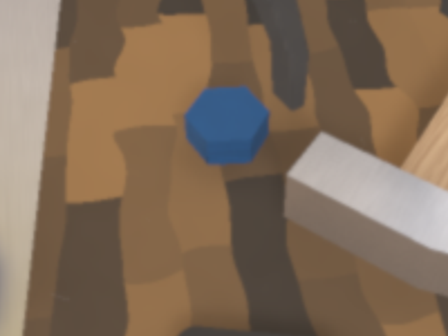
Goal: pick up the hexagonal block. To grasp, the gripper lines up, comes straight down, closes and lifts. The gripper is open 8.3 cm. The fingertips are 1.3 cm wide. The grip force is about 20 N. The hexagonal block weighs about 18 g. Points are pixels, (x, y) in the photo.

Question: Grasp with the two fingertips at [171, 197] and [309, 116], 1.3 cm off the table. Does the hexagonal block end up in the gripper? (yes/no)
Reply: no
